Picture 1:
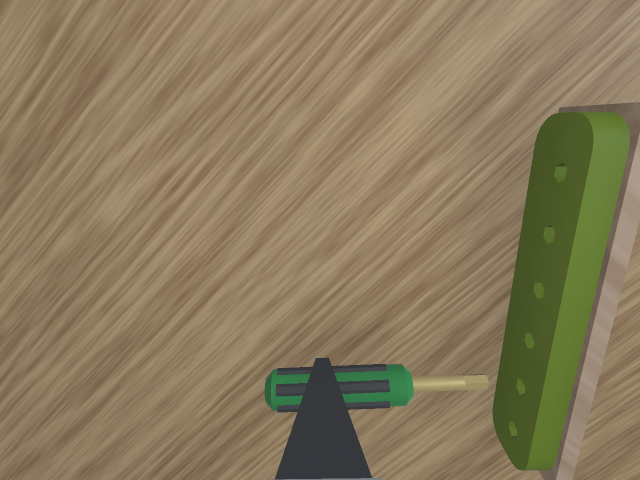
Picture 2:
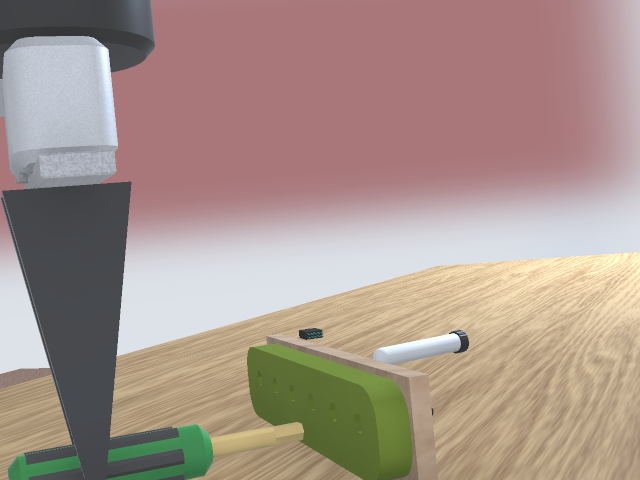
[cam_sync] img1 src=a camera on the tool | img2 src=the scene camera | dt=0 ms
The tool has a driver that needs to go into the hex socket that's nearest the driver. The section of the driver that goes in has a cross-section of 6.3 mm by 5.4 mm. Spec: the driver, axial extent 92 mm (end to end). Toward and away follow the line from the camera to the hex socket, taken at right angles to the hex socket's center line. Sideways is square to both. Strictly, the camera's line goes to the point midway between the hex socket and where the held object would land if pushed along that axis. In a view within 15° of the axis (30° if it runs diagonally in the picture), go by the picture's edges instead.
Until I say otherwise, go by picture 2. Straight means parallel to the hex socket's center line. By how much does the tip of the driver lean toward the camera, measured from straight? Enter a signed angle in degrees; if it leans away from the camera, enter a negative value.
-2°

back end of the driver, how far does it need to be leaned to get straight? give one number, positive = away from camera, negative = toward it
+2°

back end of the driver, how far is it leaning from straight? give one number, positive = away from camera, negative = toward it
-2°

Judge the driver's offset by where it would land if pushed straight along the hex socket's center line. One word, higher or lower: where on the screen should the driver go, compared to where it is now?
higher

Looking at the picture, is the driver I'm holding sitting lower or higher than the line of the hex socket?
lower
